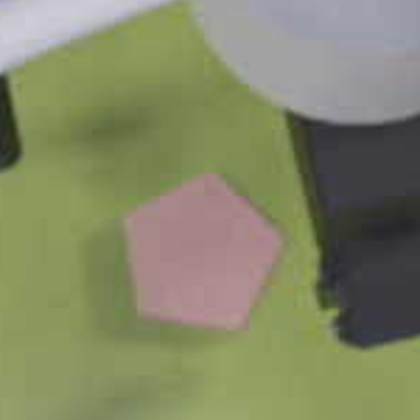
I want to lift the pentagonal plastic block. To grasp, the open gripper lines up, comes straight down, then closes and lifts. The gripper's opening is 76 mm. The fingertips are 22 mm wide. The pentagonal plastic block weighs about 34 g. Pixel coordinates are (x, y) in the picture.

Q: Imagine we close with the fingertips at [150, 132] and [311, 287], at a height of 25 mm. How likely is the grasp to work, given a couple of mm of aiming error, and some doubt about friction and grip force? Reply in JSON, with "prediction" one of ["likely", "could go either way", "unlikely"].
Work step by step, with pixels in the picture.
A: Way in: clear.
Between the pads: nothing. They close 7 mm short of it.
Answer: {"prediction": "unlikely"}
